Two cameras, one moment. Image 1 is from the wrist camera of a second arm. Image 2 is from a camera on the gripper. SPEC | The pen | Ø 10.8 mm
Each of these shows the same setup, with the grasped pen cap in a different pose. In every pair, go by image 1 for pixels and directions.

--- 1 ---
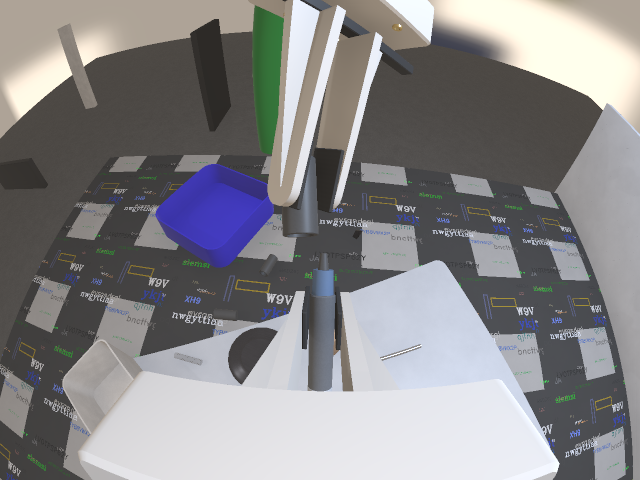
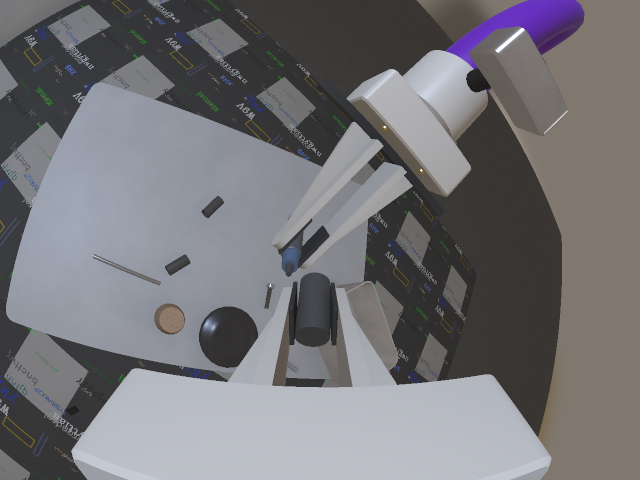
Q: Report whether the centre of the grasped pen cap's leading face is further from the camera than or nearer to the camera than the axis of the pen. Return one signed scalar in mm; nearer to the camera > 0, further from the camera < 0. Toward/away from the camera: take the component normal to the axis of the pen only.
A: 10.5
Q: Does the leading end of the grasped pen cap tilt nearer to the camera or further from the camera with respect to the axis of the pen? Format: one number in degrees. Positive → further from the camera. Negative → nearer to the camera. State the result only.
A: -7
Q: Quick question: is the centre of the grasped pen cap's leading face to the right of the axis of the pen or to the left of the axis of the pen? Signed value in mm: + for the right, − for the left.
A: -11.0

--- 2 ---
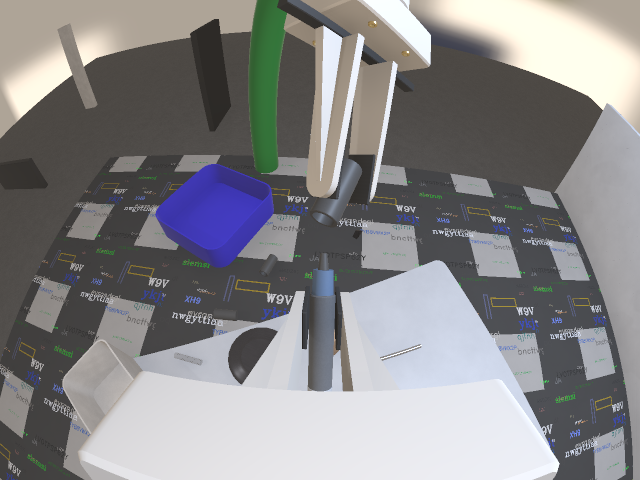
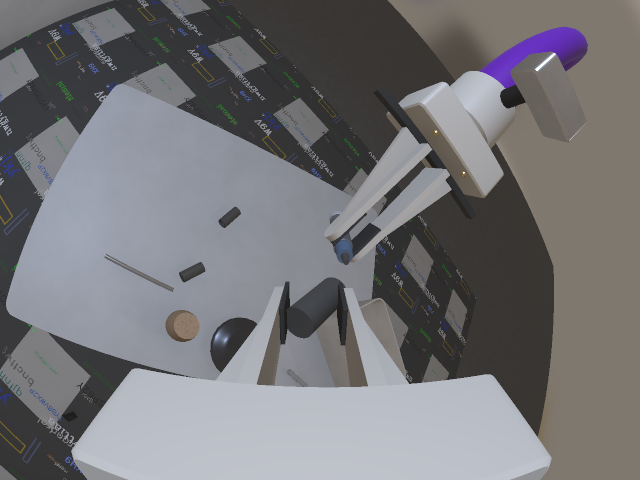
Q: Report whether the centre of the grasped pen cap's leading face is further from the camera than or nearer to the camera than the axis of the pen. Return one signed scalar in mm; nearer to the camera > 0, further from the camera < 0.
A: -11.5
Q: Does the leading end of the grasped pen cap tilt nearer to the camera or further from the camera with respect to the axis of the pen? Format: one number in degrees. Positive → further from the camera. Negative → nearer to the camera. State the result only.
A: -21
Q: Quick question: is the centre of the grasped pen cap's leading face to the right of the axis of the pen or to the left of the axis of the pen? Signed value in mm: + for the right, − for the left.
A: -0.8

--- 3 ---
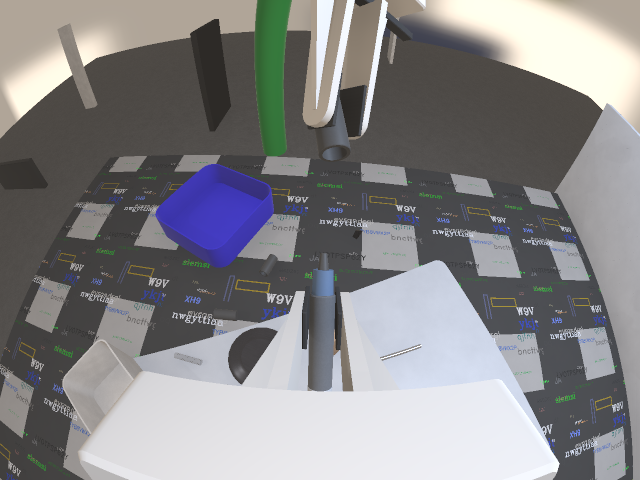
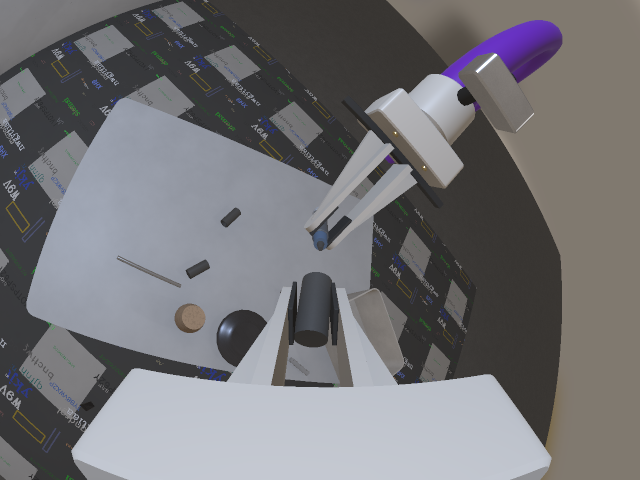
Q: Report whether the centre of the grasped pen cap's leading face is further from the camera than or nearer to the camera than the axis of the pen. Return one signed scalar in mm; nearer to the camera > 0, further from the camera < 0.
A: 0.9
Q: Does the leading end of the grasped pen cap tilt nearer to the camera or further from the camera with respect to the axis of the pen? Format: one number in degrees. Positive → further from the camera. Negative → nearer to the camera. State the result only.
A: -16
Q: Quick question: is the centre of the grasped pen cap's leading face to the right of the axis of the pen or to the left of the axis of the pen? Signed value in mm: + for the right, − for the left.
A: 4.2
